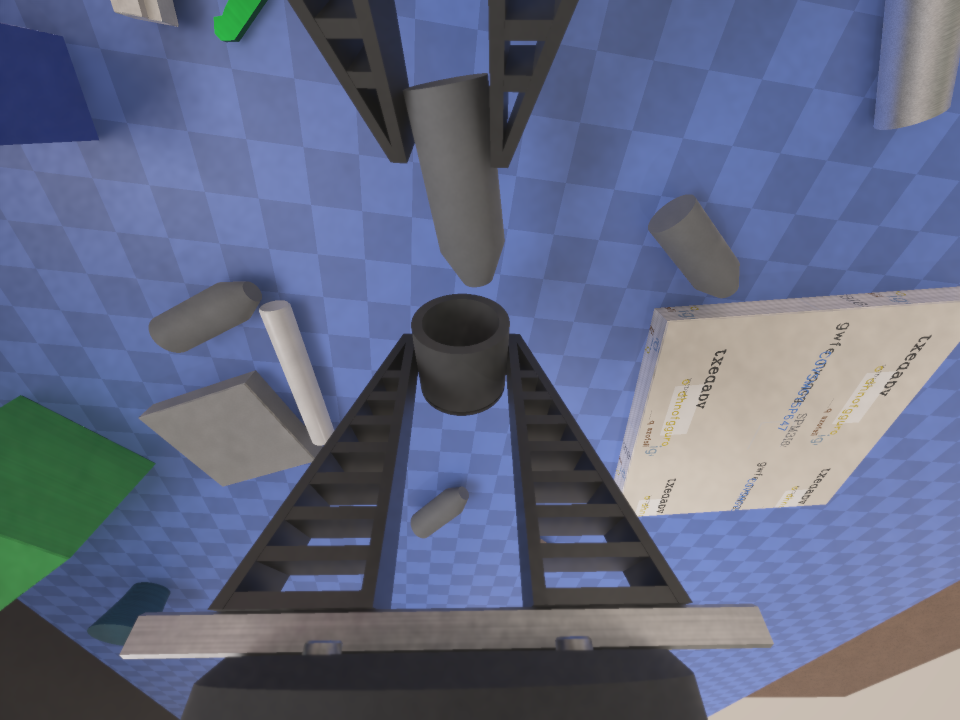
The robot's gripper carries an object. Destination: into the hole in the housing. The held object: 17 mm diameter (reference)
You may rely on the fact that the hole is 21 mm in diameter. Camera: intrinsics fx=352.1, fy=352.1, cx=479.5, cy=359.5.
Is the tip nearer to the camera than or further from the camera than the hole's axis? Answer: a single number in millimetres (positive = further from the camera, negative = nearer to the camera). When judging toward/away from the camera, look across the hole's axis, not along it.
9.8
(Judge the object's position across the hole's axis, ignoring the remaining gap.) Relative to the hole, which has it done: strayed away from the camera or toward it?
away
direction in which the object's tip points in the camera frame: [0.14, 0.73, 0.66]
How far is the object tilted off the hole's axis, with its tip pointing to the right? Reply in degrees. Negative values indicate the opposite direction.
9
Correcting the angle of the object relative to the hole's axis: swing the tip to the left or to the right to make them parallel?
left
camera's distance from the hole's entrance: 9.6 cm
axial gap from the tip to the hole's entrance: 6.9 mm
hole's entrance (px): (460, 320)
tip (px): (478, 279)
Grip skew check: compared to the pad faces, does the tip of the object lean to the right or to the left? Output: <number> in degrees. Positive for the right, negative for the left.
9
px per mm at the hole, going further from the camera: 2.3
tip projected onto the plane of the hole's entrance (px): (478, 300)
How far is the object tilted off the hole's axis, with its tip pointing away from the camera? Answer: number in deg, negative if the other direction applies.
-2
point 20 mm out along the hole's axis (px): (458, 251)
